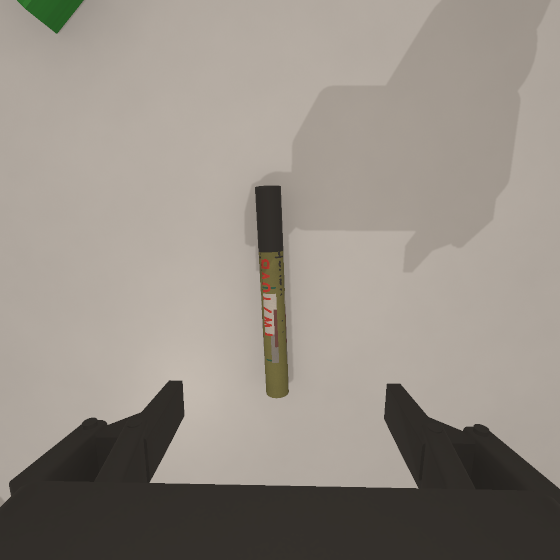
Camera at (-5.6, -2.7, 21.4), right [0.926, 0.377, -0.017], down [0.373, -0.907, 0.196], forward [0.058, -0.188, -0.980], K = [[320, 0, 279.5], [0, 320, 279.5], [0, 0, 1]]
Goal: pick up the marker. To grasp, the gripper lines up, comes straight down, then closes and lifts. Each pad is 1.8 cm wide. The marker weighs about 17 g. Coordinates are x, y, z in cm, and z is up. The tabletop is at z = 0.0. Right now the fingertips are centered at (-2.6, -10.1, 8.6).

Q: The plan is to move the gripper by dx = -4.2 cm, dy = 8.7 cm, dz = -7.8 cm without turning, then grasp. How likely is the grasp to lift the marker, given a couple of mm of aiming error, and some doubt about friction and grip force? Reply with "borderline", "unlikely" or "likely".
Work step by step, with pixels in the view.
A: Open fingertips: (203, 188) and (347, 188)
Their height above the table: 0.9 cm
Way in: clear.
The fingers overlap it by 0.7 cm from their tips.
Width at the pads: 1.5 cm
Once gripped, the pads press on it about 5° from head-on.
Weight: about 17 g
Center of mass: (272, 295), 6.6 cm horizontally from the middle of where it's gripped
The pads can hold that.
Answer: likely

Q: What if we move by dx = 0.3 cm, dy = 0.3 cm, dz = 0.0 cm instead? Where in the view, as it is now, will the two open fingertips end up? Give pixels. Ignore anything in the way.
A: (191, 395) and (393, 398)

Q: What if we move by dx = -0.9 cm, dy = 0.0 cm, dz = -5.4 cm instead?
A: (196, 343) and (343, 345)
